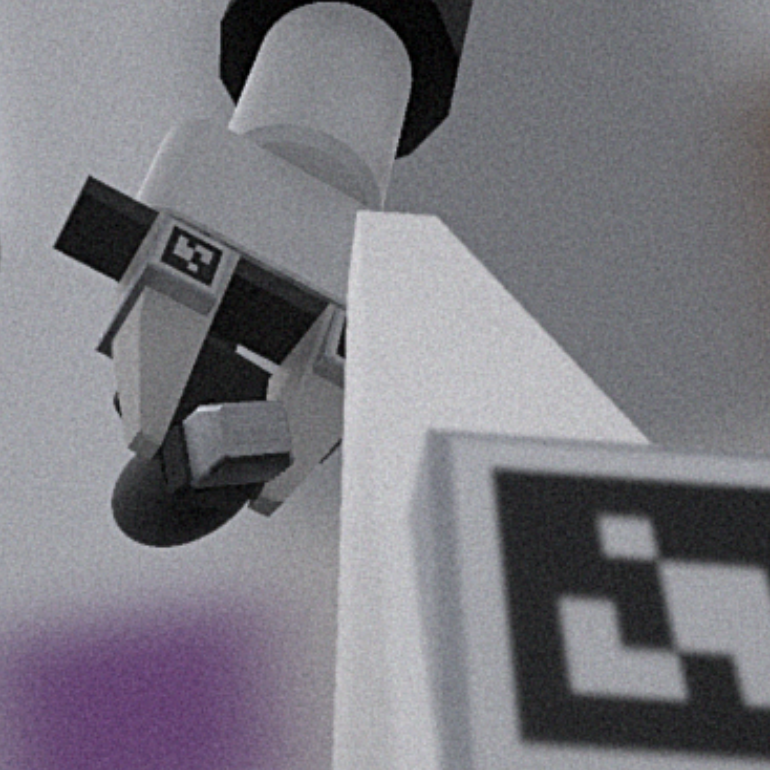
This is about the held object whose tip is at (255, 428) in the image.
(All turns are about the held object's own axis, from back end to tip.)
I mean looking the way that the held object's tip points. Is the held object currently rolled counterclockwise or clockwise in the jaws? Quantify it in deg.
Clockwise, 32°

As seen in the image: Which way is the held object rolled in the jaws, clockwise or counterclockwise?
Counterclockwise
